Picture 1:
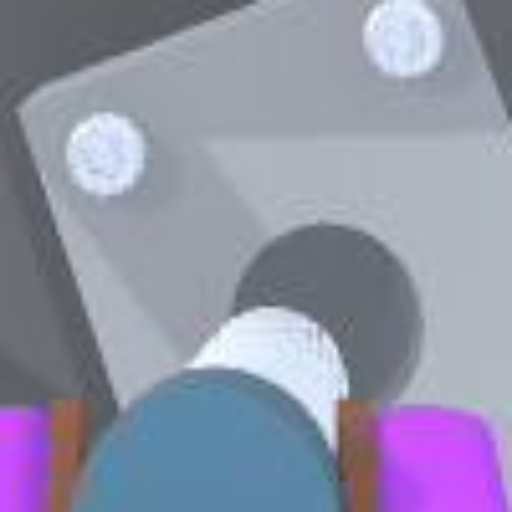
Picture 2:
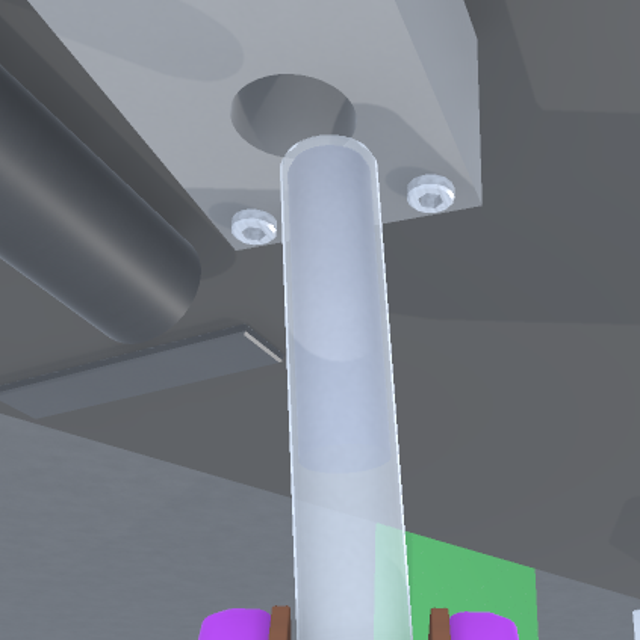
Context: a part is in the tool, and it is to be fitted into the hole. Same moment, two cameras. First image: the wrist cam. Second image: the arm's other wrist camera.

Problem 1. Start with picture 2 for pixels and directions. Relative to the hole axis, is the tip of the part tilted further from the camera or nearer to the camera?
nearer

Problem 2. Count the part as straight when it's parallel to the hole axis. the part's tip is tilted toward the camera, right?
yes

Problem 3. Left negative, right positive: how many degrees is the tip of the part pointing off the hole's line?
-5°

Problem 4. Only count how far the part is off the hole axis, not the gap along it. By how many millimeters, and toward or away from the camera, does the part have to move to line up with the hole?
3 mm away from the camera.

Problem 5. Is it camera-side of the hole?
Yes.

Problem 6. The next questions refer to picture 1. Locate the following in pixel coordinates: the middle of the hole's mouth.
(327, 325)

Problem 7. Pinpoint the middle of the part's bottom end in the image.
(273, 386)

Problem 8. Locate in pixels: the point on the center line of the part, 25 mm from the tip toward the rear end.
(252, 429)

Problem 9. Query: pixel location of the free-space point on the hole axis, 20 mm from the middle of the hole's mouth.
(342, 371)

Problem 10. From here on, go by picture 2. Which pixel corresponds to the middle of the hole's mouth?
(293, 118)

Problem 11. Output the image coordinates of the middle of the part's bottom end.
(328, 161)

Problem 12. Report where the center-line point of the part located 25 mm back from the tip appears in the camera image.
(339, 364)

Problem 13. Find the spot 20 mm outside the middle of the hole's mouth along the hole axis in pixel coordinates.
(284, 261)

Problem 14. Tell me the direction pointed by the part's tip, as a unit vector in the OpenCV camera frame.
[-0.07, -0.93, 0.36]

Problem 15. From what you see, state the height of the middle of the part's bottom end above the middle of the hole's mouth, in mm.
8 mm

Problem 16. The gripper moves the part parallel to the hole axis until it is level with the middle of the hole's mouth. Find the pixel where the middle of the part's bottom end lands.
(331, 103)

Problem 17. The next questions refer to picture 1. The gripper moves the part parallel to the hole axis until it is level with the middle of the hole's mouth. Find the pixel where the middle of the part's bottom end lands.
(270, 366)
